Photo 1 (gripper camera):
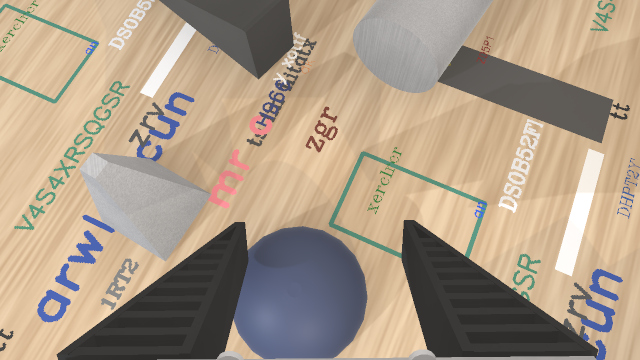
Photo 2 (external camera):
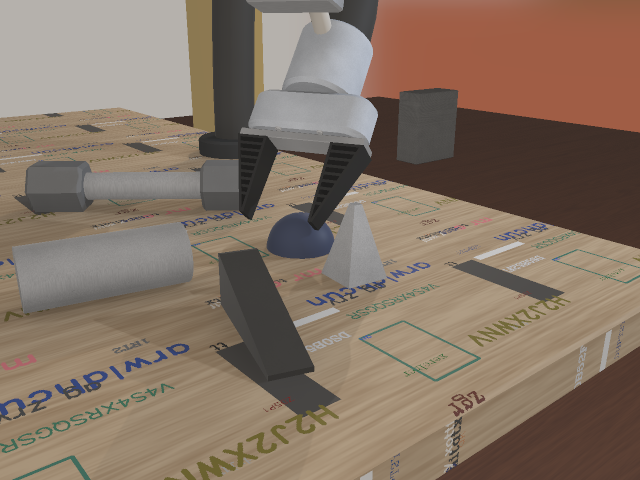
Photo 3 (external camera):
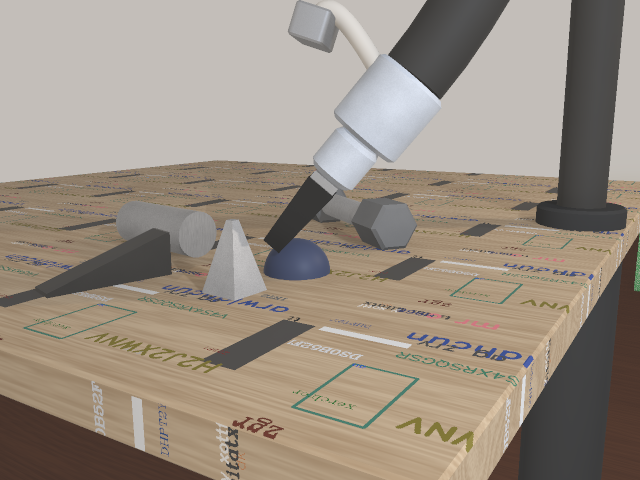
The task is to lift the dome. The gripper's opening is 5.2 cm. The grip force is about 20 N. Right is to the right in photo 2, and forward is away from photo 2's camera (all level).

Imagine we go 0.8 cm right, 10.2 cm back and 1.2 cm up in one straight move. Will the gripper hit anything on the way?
Yes.
